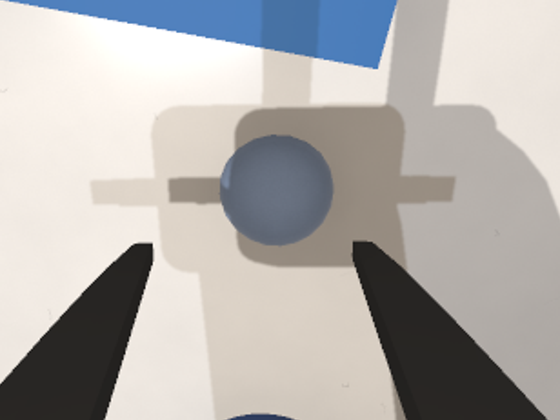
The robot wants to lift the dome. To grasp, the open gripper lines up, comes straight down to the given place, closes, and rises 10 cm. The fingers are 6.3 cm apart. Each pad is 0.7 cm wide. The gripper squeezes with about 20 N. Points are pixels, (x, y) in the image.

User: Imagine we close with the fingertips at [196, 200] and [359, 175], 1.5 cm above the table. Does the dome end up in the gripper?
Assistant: No.
